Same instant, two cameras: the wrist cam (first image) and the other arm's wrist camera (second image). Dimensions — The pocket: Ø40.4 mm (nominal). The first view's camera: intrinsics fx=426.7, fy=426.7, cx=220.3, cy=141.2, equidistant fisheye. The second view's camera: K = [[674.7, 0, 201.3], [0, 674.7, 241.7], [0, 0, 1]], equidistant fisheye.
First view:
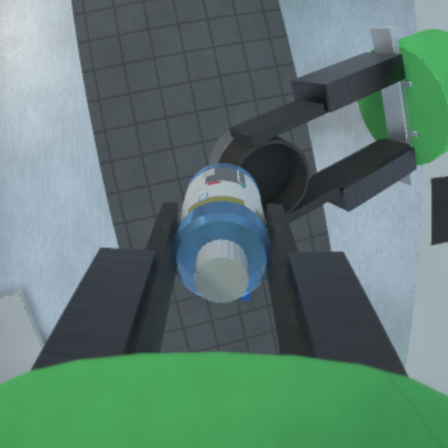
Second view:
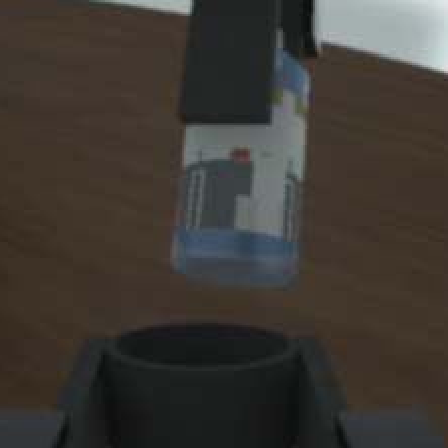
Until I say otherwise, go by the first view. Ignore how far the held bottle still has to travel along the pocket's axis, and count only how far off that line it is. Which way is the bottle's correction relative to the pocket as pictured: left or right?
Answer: Right
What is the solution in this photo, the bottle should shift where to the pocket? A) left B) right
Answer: B
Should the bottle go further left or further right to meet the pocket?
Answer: right
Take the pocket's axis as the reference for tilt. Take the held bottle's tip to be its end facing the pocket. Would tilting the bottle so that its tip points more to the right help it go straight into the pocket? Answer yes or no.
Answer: no
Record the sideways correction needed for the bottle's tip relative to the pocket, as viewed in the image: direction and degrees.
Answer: Left, 18°
